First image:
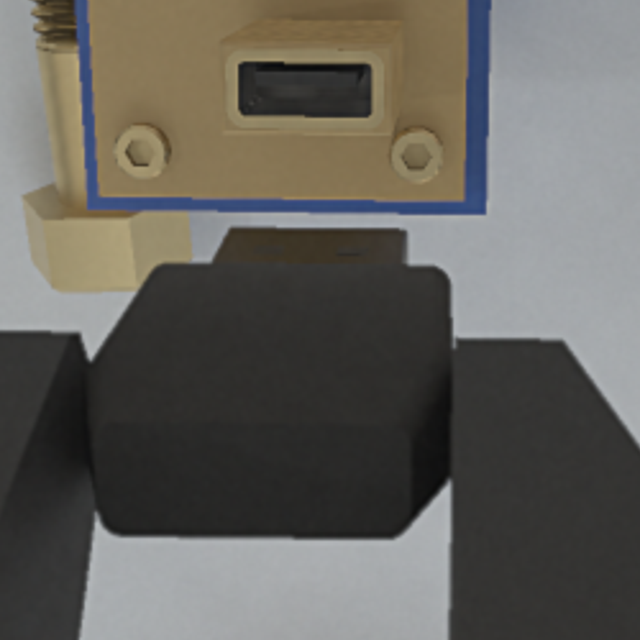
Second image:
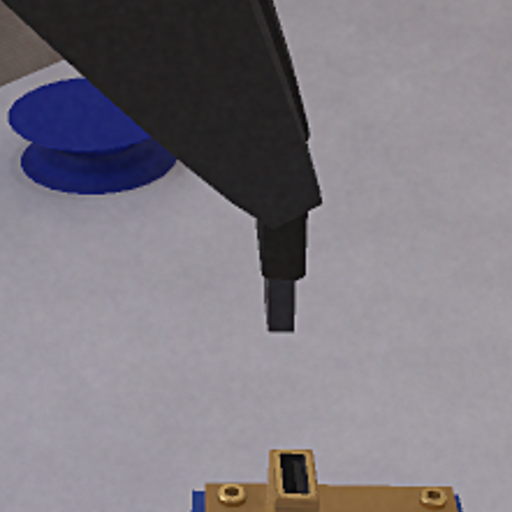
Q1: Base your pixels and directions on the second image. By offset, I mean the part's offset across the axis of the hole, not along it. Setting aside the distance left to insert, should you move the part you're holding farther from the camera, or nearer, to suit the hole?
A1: Farther

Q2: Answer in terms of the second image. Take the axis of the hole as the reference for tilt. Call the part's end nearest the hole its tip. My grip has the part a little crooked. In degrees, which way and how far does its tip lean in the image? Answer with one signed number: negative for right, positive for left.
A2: -2°

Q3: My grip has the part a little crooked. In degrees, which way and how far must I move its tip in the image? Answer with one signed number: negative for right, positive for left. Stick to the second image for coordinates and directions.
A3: 2°

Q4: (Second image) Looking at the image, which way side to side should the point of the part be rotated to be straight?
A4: Left

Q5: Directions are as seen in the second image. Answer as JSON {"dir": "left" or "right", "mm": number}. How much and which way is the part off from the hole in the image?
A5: {"dir": "left", "mm": 5}

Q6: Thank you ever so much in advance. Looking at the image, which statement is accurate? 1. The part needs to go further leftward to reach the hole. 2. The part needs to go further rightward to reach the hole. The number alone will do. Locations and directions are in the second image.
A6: 2

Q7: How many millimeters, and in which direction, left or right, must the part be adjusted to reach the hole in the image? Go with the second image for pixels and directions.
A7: 5 mm, right
